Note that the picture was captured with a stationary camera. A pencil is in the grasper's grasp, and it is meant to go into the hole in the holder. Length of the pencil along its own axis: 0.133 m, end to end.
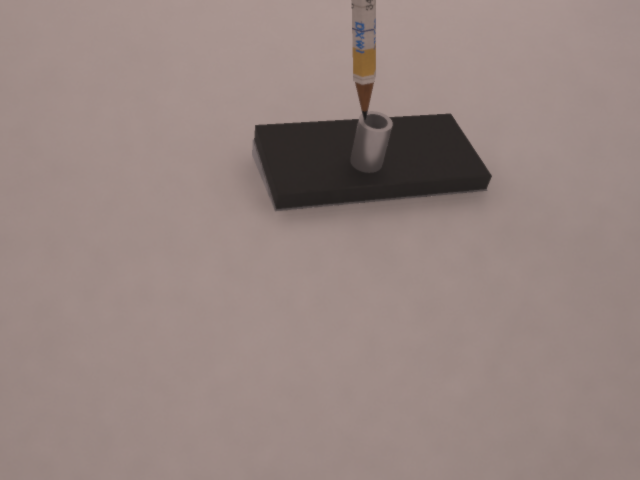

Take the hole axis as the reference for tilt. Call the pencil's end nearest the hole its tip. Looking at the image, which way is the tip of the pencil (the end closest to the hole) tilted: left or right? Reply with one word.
right
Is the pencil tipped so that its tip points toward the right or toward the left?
Its tip points toward the right.
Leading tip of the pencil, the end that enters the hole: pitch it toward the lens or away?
Away
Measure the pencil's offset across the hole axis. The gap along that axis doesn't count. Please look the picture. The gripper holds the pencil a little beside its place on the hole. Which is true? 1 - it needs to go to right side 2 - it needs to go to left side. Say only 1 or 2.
1
